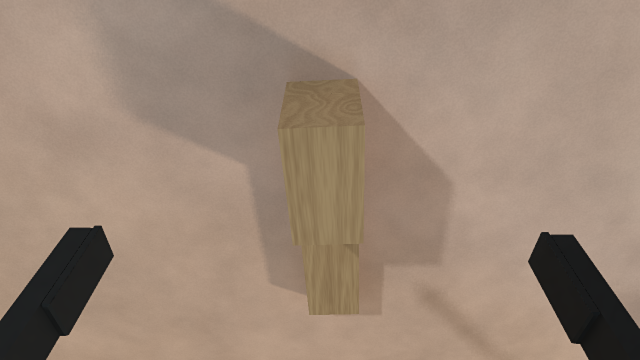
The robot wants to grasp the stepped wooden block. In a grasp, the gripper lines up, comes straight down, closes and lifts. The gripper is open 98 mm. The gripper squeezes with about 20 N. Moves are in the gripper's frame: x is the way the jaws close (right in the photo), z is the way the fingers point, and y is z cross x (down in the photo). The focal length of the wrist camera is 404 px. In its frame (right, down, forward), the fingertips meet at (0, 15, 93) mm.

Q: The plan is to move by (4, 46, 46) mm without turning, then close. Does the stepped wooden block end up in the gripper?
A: No

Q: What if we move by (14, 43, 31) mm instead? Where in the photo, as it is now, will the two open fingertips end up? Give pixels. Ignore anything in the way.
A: (221, 265) and (497, 269)

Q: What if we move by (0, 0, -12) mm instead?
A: (82, 283) and (558, 290)
